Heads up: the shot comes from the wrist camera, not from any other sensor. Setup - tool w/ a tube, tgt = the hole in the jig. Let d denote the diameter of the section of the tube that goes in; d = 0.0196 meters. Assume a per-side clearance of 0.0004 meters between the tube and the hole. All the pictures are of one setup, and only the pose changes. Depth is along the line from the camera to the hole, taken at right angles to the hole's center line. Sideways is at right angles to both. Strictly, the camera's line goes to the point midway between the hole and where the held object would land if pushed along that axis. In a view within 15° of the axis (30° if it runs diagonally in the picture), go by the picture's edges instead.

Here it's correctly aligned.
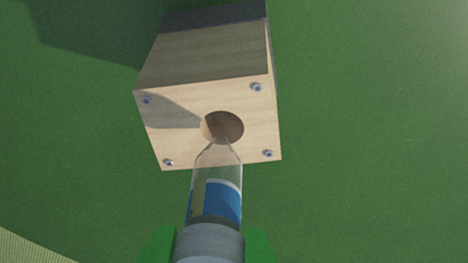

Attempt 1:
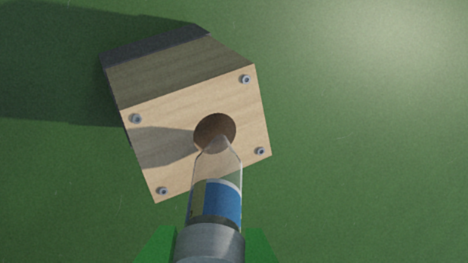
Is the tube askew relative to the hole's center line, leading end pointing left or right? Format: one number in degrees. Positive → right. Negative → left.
+28
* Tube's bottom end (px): x=220, y=138

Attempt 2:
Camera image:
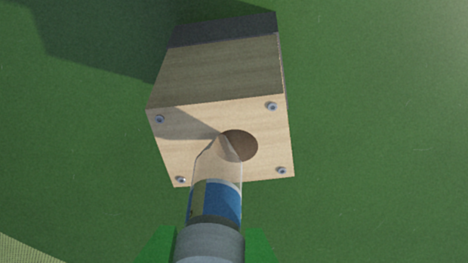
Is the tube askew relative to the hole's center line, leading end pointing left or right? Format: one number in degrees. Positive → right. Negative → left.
0
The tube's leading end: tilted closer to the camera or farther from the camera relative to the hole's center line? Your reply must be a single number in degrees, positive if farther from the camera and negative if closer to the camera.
0
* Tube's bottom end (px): x=220, y=138

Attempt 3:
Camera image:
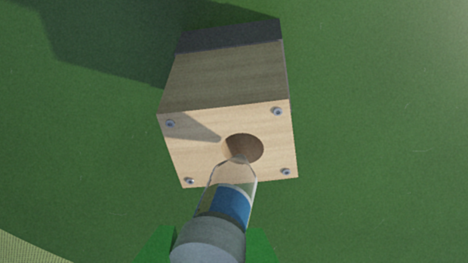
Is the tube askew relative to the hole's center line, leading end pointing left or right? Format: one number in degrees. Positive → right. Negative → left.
+8
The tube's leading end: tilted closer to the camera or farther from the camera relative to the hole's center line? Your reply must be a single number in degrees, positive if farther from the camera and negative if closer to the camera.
+11
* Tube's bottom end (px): x=240, y=158
